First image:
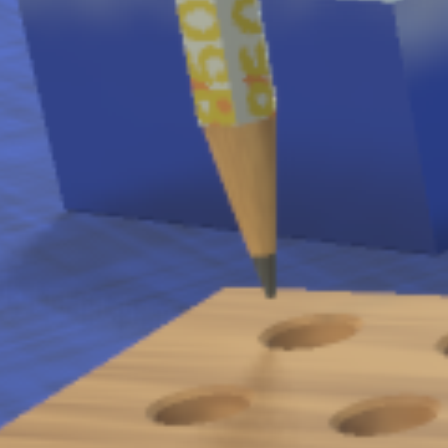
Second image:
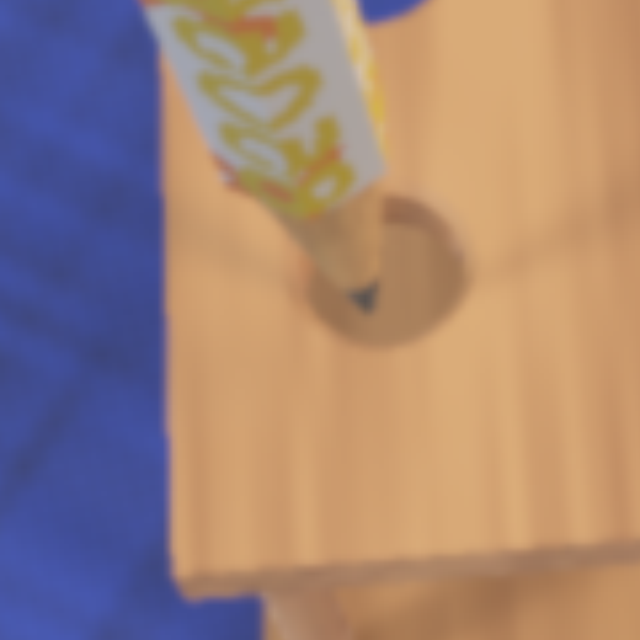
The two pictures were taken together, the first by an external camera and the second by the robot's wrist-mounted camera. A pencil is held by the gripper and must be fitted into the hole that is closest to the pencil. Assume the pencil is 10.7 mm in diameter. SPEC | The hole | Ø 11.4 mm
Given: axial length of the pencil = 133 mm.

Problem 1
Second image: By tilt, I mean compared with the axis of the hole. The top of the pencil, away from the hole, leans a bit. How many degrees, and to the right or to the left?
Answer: 3° to the left
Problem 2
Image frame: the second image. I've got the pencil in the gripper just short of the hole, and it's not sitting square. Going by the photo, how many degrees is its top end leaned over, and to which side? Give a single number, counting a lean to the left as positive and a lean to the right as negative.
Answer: 3°
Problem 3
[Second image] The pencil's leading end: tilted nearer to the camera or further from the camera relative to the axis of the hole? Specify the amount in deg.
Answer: 0°
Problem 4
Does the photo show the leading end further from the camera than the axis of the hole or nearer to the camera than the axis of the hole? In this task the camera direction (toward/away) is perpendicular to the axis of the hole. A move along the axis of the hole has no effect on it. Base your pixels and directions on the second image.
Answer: Nearer
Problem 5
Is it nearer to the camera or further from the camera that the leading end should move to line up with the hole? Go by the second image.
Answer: Further
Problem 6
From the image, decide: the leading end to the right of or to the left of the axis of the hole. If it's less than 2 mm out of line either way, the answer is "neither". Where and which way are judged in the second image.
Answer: neither
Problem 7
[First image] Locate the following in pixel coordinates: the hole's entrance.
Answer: (310, 331)
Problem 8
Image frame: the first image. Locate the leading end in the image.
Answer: (270, 297)
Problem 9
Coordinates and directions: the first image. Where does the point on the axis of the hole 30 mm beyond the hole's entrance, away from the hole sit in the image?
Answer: (265, 96)
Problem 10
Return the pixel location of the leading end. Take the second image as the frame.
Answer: (368, 306)
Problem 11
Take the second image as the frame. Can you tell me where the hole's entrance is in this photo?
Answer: (380, 262)
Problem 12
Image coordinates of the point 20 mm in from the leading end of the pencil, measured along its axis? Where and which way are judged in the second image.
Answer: (313, 162)
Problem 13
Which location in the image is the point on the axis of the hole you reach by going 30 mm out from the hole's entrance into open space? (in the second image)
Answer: (322, 25)
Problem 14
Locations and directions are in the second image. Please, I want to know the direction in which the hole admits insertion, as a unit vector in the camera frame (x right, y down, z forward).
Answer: [-0.05, 0.32, 0.94]
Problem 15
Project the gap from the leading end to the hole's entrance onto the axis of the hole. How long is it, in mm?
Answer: 4 mm
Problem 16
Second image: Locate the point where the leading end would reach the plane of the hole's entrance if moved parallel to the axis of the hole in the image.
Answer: (375, 332)
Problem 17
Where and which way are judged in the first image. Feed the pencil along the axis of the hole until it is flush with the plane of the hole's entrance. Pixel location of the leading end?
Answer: (277, 328)
